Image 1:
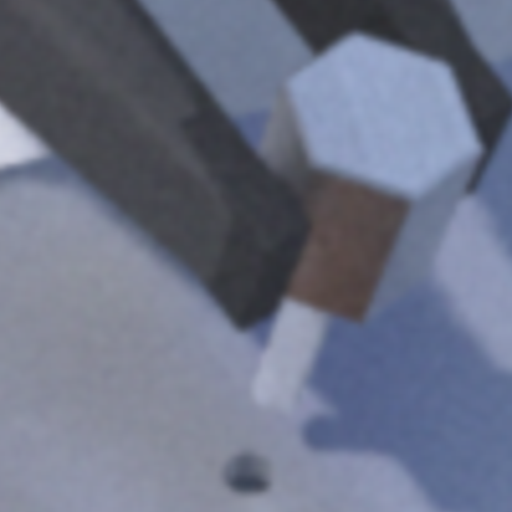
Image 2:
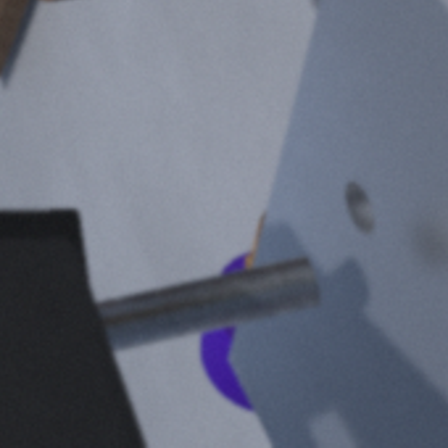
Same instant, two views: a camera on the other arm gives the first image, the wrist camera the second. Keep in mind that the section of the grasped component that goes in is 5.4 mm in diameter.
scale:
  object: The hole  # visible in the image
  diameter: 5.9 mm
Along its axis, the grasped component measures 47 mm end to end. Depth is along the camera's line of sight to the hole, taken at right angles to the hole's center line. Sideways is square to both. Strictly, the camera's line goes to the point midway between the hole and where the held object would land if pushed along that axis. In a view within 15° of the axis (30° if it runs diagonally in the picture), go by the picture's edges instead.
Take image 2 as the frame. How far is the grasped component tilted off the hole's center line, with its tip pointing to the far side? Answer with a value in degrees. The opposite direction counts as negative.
-11
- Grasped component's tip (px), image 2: (311, 280)
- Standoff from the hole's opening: 7.5 mm
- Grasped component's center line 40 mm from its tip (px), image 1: (365, 158)
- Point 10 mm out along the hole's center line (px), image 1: (252, 415)
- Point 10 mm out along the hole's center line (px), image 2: (279, 231)
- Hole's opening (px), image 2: (359, 208)
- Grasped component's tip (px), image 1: (277, 392)
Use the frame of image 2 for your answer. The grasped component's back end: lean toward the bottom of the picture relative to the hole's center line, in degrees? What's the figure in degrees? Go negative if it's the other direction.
-4
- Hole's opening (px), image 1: (249, 474)
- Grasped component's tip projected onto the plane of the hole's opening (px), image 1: (274, 436)
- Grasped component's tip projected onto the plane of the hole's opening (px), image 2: (371, 262)
